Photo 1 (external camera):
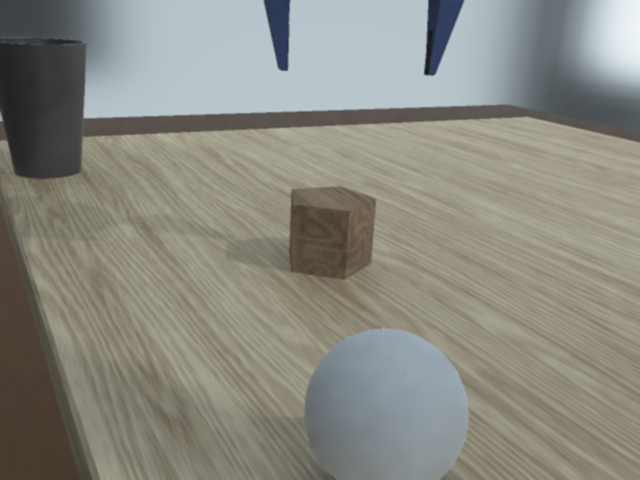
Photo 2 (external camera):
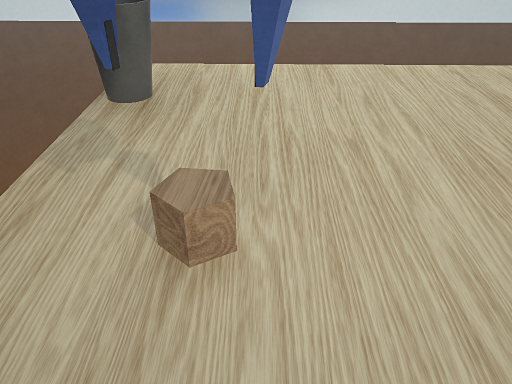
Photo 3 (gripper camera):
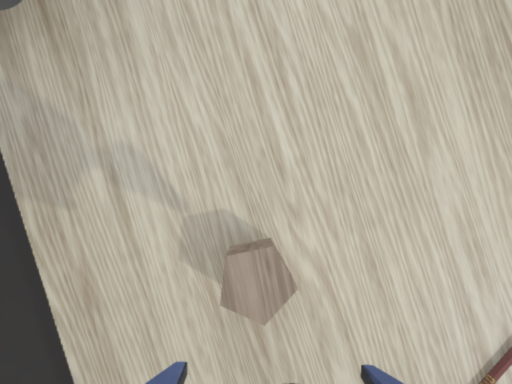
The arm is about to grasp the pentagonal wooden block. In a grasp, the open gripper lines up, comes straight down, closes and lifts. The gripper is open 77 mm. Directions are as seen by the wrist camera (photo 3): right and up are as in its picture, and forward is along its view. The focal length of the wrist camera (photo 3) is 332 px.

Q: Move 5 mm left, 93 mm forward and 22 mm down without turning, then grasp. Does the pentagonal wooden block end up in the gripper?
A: No
